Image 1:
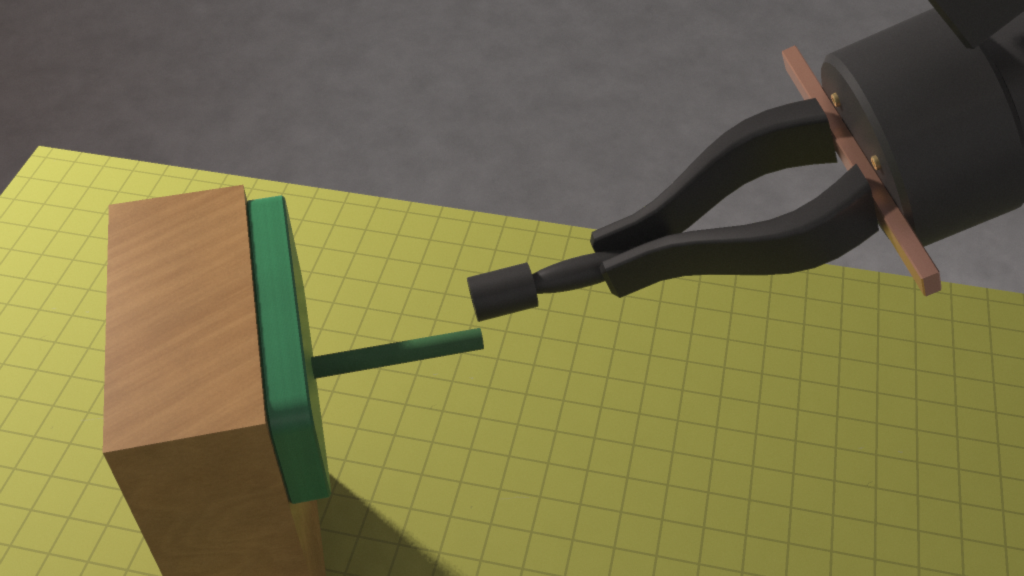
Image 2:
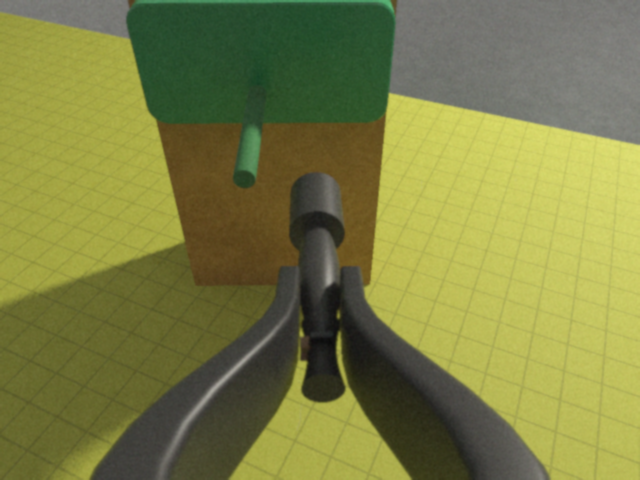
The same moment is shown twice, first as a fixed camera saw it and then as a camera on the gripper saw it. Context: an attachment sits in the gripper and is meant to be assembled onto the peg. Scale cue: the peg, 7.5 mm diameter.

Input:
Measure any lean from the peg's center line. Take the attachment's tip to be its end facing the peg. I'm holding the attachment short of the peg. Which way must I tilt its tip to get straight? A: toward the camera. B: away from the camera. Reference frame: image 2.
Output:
A
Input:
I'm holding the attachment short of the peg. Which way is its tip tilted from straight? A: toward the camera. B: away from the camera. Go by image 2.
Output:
B
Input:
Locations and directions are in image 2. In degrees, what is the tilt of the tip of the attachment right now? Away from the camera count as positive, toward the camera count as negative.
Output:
+6°
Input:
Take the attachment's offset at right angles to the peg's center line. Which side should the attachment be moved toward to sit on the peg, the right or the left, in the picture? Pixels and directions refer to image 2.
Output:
left
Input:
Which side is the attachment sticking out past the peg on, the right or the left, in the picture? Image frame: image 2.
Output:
right
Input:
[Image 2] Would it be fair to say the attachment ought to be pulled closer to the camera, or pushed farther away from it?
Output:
pulled
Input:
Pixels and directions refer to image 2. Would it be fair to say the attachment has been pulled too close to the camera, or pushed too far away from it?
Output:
pushed
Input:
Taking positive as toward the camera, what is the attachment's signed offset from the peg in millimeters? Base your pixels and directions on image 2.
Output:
-2.8 mm
